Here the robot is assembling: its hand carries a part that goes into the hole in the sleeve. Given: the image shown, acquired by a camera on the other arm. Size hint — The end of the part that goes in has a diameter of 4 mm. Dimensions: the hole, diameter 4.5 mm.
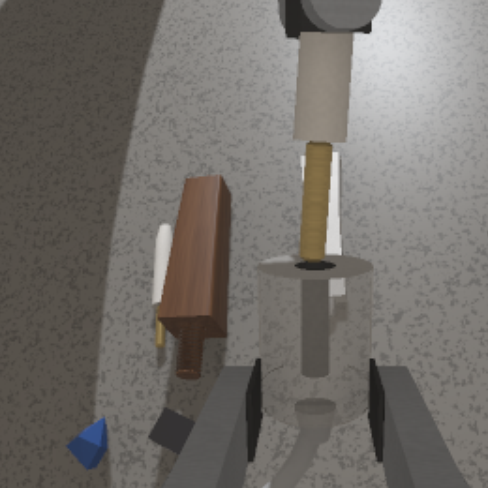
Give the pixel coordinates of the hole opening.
(315,265)
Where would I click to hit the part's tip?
(311,259)
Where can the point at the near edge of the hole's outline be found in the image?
(315,268)
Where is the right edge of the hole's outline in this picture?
(329,265)
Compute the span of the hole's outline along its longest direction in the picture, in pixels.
29 px
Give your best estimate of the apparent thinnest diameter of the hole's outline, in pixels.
6 px
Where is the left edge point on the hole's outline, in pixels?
(300,265)
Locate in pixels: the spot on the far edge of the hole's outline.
(315,262)
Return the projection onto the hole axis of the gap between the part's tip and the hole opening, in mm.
1.5 mm
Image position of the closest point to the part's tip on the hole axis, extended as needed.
(315,256)
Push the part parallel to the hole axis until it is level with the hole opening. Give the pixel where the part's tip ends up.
(311,269)
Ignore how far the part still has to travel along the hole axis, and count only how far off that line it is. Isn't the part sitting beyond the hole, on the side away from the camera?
No
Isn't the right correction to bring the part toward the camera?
No
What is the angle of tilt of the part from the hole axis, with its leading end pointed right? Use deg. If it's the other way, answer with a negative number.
-4
